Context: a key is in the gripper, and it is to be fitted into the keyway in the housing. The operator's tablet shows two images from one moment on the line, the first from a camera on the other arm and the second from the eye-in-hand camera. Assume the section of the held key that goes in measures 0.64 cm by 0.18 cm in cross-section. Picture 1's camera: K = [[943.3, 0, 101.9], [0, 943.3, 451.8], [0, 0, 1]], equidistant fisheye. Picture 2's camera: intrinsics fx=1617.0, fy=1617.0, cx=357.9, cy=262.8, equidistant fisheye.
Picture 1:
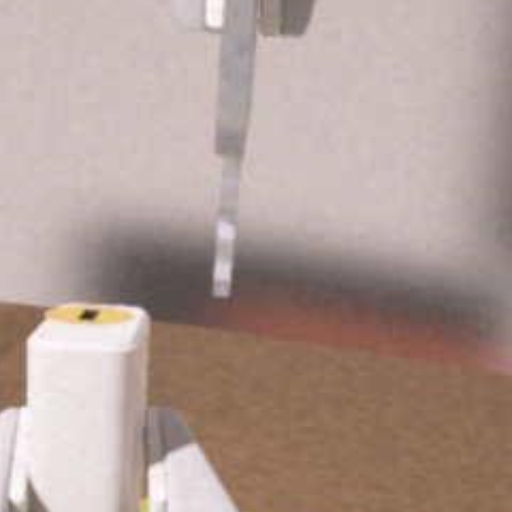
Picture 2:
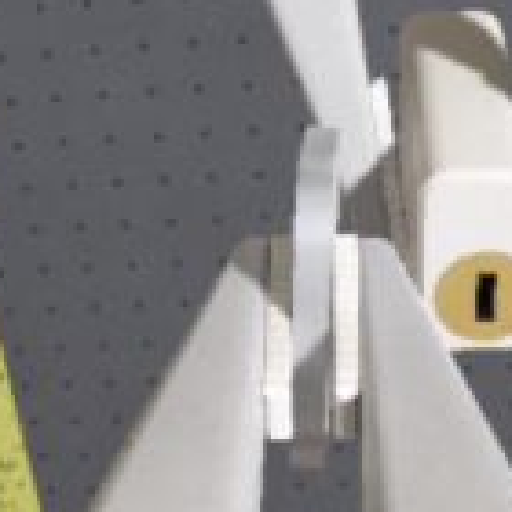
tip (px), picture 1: (221, 292)
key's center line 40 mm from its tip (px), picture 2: (313, 311)

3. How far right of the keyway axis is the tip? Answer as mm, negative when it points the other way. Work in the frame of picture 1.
+17
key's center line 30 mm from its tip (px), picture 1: (240, 47)
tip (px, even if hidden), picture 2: (327, 213)
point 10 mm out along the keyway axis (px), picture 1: (91, 244)
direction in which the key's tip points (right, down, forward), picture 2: [0.01, -0.23, 0.97]
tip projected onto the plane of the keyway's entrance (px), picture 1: (217, 350)
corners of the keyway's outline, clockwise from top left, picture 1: (84, 309), (101, 310), (93, 321), (76, 320)

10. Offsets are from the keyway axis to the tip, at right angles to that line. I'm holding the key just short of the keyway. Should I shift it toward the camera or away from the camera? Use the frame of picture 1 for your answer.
I should shift it away from the camera.

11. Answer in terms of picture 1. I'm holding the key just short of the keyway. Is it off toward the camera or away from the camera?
It's off toward the camera.

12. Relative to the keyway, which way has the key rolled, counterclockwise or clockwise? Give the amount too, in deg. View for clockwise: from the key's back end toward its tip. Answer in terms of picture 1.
clockwise, 2°

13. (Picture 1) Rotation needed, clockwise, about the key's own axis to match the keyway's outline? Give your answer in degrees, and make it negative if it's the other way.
-2
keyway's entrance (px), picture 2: (485, 297)
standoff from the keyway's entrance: 7 mm
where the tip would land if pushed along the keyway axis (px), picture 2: (327, 181)

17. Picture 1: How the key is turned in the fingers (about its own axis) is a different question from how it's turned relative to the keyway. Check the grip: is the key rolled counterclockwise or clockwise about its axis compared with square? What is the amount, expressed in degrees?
clockwise, 2°
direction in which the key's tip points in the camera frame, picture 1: [-0.01, 0.79, 0.62]

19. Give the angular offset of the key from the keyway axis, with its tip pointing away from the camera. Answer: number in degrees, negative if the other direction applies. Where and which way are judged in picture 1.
+17
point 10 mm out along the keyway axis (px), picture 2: (493, 344)
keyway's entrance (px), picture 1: (89, 315)

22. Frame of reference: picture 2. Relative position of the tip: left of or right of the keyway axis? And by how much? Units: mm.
left, 17 mm
